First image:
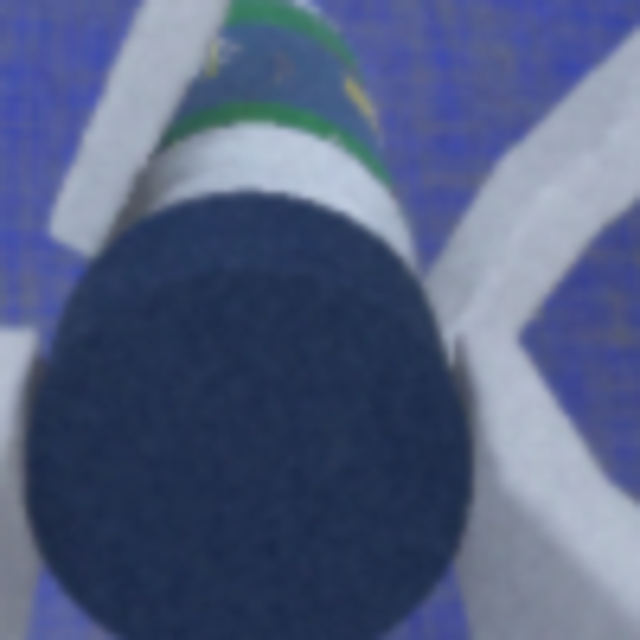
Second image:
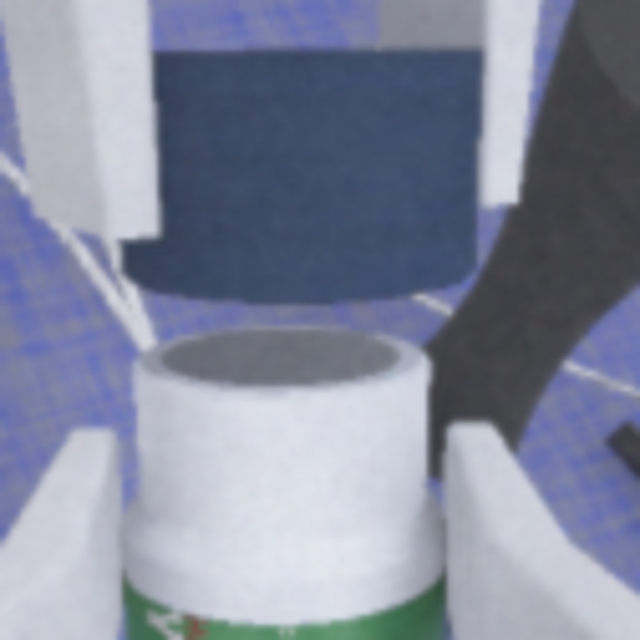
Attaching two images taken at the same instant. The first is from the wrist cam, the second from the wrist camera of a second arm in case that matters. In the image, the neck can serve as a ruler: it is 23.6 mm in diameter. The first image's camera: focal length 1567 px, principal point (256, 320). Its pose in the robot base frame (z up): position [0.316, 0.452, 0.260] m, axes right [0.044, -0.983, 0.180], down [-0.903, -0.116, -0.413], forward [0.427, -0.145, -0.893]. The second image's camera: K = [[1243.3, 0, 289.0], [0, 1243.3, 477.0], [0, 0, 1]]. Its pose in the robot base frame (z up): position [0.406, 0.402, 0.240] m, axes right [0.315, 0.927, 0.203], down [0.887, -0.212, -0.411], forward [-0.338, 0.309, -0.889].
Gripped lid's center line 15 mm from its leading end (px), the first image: (248, 475)

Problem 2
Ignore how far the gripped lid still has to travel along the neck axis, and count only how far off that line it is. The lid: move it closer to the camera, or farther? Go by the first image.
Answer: Farther

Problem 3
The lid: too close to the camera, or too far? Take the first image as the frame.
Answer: Too close
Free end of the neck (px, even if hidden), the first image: (254, 362)
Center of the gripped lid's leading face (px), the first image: (248, 376)
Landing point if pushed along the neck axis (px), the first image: (248, 337)
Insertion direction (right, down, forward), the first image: [0.00, -0.37, 0.93]
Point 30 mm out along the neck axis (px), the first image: (256, 571)
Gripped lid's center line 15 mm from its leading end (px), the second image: (295, 66)

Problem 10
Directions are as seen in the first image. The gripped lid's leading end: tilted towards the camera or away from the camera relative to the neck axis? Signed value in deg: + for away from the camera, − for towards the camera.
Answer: 0
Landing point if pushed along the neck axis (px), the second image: (298, 359)
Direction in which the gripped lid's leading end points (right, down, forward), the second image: [0.01, 0.94, 0.33]
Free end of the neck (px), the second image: (281, 355)
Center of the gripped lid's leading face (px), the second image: (297, 270)
